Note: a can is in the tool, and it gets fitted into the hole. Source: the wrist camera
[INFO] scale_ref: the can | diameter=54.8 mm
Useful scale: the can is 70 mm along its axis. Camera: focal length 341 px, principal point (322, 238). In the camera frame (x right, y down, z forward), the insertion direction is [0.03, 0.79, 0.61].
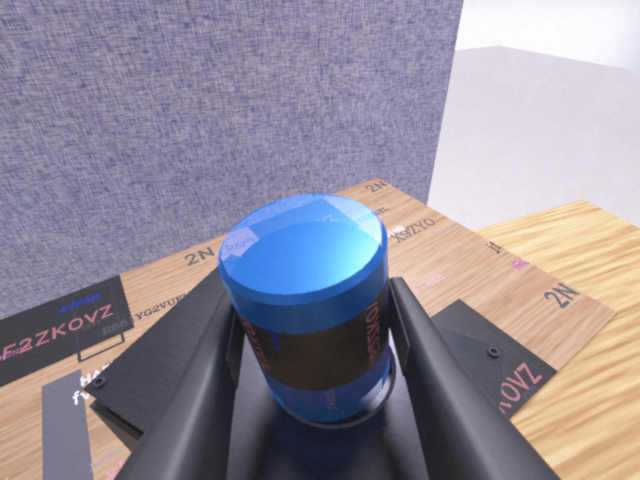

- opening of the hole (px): (331, 362)
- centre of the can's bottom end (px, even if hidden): (327, 360)
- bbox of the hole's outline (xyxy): [272, 315, 391, 423]
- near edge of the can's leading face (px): (328, 418)
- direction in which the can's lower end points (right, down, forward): [0.13, 0.78, 0.61]
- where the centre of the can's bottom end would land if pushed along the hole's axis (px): (327, 375)
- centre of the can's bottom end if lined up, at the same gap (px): (331, 346)
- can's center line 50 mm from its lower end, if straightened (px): (323, 279)
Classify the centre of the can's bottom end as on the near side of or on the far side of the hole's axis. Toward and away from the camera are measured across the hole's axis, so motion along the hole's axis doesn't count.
near side
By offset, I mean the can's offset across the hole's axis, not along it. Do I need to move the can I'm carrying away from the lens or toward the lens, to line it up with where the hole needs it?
I need to move it away from the lens.
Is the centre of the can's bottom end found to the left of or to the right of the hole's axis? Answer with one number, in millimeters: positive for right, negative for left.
-2.1
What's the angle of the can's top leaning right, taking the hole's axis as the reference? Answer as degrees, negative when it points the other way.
-5
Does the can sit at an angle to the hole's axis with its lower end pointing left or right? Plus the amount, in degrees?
right, 5°
